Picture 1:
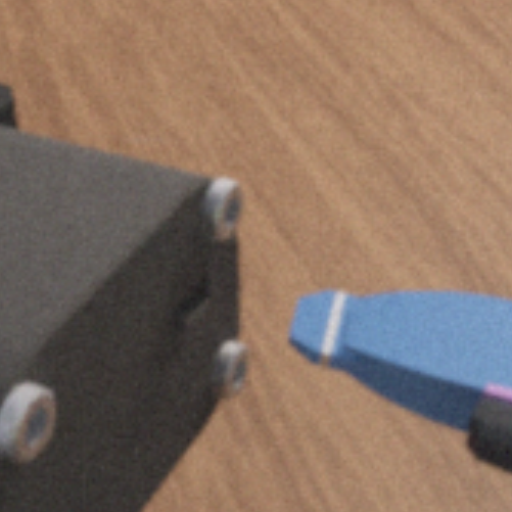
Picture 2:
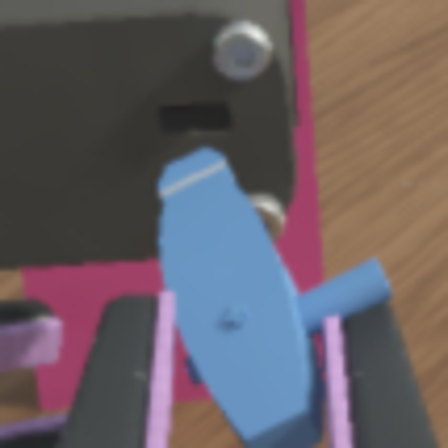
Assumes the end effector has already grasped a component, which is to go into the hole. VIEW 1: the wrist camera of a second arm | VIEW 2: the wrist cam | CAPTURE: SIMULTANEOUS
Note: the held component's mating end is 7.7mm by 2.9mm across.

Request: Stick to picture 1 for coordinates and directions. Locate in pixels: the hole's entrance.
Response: [192, 304]

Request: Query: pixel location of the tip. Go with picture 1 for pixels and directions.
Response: [293, 320]

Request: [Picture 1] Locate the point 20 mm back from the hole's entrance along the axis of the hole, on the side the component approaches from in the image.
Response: [359, 351]

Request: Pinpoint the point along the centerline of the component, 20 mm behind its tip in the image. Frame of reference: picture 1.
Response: [478, 364]

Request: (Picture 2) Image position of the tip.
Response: [189, 162]

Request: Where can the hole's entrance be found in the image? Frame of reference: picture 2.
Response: [194, 119]

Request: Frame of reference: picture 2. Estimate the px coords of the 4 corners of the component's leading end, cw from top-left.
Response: [166, 166], [205, 147], [211, 158], [172, 177]

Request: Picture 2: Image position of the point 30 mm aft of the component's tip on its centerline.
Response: [260, 370]

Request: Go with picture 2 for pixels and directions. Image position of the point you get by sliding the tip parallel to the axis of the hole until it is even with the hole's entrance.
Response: [193, 106]

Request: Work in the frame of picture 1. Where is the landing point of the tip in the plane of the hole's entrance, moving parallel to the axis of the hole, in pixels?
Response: [191, 292]

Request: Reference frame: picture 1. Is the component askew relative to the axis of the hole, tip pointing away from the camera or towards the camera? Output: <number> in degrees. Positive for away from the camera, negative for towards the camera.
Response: -17

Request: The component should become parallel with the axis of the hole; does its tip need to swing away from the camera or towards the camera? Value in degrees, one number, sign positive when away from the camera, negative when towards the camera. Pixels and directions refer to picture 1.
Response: 17

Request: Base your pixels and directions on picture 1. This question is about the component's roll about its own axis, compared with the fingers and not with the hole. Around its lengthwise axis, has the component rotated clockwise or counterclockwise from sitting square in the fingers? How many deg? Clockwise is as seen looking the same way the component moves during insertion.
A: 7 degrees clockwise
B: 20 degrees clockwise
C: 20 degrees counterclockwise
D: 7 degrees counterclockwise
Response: C

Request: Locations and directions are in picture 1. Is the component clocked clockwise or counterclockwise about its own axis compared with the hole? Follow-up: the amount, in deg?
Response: counterclockwise, 17 degrees

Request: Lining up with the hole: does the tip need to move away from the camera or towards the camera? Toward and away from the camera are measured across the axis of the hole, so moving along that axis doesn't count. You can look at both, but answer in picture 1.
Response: away

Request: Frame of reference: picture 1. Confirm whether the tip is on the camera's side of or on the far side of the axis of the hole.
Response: camera's side

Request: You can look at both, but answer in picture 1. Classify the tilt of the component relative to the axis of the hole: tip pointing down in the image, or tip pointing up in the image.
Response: down

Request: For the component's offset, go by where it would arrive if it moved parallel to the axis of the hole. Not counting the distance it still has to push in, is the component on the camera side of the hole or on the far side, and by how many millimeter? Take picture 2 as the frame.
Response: On the camera side, 2 mm.

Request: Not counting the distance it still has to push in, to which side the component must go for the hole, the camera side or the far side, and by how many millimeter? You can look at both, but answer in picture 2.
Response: To the far side, 2 mm.

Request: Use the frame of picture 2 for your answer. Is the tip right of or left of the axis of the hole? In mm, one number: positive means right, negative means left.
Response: 0
